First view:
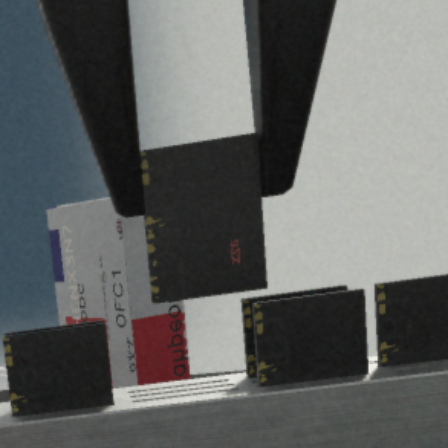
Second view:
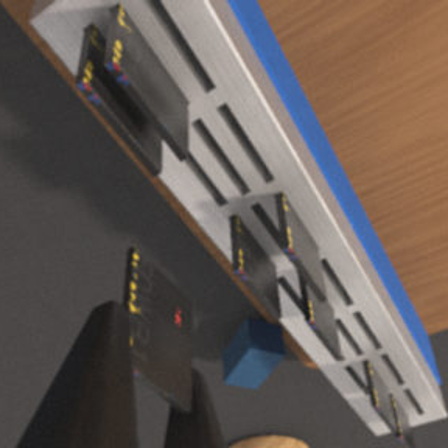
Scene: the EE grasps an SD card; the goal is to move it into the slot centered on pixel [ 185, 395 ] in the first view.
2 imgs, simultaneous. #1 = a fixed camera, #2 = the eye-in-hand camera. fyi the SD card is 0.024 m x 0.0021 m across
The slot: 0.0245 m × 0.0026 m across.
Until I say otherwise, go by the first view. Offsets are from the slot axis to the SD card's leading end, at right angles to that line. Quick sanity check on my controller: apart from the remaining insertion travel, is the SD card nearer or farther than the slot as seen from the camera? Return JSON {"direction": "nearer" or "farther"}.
{"direction": "nearer"}
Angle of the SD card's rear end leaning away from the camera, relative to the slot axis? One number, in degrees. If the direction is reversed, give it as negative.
-1
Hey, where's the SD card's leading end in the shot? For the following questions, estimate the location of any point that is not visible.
(208, 296)
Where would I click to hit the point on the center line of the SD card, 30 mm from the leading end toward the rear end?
(197, 151)
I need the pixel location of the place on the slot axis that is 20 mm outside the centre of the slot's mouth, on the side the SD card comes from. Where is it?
(178, 309)
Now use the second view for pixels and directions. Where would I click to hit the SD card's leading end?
(161, 277)
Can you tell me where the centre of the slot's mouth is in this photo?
(199, 172)
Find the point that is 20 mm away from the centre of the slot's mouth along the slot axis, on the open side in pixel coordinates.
(200, 229)
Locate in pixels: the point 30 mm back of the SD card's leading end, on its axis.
(157, 383)
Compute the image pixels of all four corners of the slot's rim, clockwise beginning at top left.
(165, 137), (175, 132), (228, 203), (219, 207)
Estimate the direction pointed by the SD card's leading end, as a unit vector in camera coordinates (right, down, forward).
[0.00, -0.84, 0.54]
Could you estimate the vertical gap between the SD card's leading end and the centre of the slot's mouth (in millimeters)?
23.5 mm
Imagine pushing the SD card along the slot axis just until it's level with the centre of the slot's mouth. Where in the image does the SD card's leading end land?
(163, 210)
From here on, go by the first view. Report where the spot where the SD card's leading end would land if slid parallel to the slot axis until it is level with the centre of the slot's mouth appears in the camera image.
(217, 403)
